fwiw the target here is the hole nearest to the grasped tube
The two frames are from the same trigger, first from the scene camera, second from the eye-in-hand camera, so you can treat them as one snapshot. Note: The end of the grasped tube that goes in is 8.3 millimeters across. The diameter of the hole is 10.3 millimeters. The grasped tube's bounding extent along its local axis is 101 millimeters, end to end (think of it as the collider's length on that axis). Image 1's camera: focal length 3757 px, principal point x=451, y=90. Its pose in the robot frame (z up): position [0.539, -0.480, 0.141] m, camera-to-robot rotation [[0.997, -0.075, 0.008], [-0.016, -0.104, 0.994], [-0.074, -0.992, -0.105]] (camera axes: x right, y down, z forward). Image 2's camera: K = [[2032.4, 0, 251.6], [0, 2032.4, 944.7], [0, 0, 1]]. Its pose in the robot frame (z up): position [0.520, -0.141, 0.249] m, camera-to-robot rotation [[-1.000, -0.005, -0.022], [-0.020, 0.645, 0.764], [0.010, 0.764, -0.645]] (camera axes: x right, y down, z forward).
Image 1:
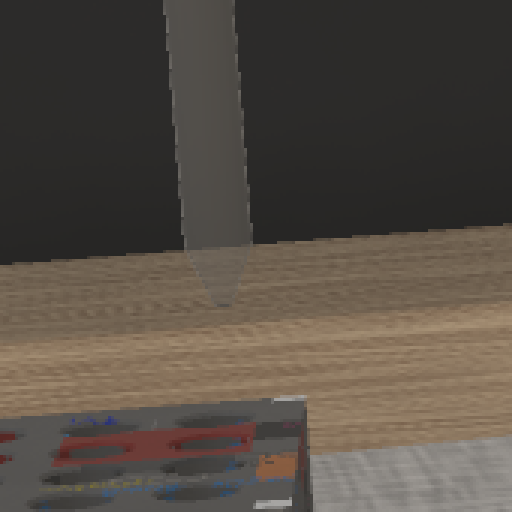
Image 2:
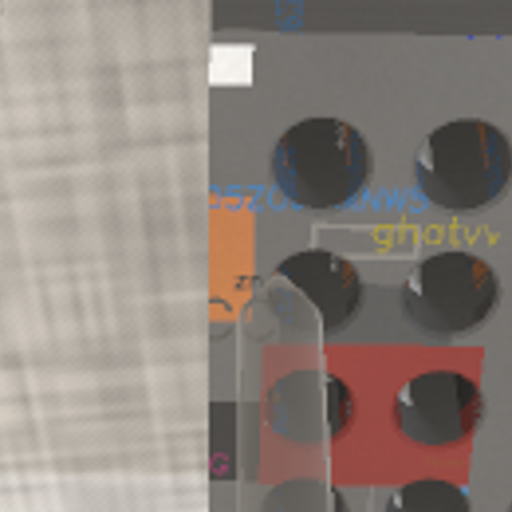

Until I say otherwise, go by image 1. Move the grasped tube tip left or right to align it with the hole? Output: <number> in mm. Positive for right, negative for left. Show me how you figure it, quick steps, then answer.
Leading end at x=223, y=305, hole at x=197, y=490
Gap along the axis ≈ 22.4 mm
Pushed straight in, it lands at x=237, y=487
Its miss has a component of 40.6 px right
Scale that way ≈ 8.25 px/mm
Offset = 40.6 / 8.25 = 4.9 mm
Final answer: -4.9
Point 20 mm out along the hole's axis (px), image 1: x=184, y=328
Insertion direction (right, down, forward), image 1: [0.07, 0.99, 0.10]
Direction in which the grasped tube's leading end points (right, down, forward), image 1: [0.07, 0.99, 0.10]
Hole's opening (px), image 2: x=320, y=166
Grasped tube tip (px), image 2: x=278, y=283
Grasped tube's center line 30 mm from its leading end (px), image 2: x=284, y=469
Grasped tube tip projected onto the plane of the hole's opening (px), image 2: x=274, y=166
